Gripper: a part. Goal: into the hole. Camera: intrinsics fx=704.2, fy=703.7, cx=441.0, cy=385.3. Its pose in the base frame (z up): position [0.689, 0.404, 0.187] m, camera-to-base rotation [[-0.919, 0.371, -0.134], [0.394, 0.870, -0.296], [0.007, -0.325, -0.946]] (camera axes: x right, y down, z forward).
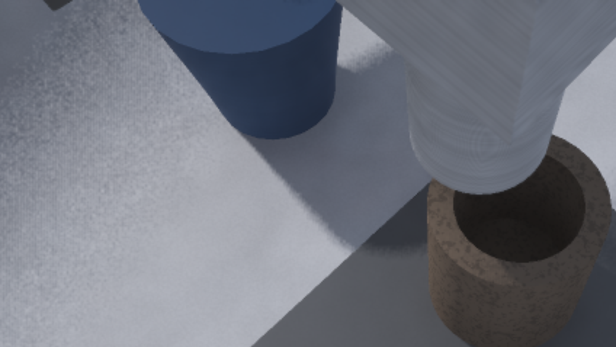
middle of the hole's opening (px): (519, 203)
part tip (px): (479, 128)
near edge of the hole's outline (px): (511, 262)
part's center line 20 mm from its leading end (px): (486, 70)
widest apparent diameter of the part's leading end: 141 px
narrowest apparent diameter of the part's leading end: 129 px
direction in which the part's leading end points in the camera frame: [-0.01, 0.17, 0.98]
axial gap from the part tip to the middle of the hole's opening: 18.7 mm
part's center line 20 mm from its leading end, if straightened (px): (486, 56)
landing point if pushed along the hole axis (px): (475, 180)
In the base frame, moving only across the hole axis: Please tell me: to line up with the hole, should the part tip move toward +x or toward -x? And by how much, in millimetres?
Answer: 7.0 mm -x
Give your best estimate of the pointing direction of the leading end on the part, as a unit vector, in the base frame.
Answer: [-0.06, -0.14, -0.99]
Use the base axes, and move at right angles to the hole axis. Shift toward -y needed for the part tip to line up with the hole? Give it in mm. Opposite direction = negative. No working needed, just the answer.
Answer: -10.0
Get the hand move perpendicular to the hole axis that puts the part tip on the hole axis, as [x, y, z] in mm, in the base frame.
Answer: [-7.0, 10.0, 0.0]
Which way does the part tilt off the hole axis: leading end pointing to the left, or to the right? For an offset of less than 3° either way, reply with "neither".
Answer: neither
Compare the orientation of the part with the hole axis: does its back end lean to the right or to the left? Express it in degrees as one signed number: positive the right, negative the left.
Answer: 1.2
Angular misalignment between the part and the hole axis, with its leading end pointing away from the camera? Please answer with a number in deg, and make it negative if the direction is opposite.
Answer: 8.9
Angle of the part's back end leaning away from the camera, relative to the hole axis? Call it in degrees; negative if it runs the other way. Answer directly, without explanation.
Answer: -8.9
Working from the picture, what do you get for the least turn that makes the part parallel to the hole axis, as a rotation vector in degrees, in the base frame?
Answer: [8, -4, 0]
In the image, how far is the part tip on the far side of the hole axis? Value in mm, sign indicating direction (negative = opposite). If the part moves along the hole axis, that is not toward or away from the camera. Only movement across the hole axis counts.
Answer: 4.9
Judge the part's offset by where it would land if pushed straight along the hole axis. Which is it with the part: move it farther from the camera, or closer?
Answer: Move it closer to the camera, 4.9 mm.
